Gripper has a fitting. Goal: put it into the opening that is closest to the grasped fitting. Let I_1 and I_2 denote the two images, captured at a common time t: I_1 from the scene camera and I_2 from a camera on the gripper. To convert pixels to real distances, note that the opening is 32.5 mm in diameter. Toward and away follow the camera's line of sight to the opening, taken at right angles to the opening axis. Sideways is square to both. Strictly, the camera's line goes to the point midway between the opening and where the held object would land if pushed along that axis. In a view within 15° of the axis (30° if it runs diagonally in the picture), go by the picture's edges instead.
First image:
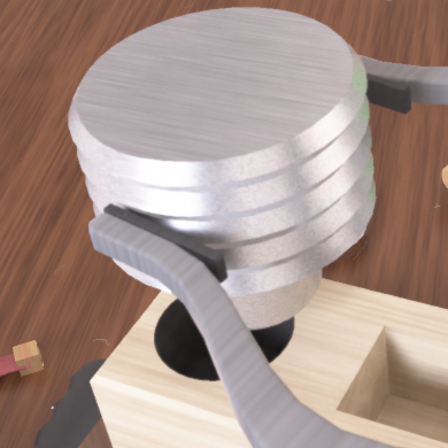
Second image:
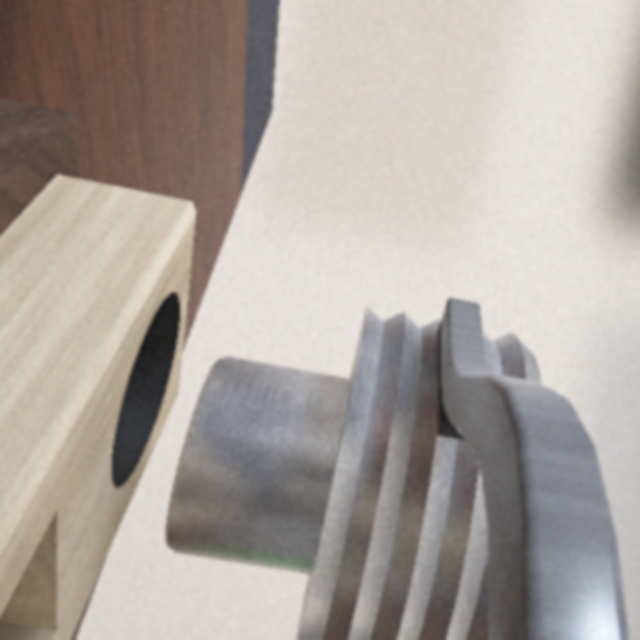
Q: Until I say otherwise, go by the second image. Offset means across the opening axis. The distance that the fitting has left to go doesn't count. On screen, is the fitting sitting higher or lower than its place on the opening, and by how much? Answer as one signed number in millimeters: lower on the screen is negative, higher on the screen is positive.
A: -8.4 mm

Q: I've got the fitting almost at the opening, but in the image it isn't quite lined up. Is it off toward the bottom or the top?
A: bottom
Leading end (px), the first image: x=252, y=282
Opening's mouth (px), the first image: x=224, y=327
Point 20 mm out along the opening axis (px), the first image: x=209, y=262
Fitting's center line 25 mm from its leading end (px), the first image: x=236, y=194
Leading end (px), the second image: x=195, y=448
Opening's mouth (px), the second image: x=149, y=386
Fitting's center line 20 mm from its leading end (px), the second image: x=312, y=469
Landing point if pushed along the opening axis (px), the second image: x=135, y=438
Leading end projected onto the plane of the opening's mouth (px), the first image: x=258, y=314

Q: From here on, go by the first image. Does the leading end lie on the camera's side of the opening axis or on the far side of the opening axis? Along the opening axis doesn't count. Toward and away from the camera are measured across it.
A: Far side

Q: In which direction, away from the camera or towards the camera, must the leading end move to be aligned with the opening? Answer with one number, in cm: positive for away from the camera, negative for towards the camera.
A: -0.20
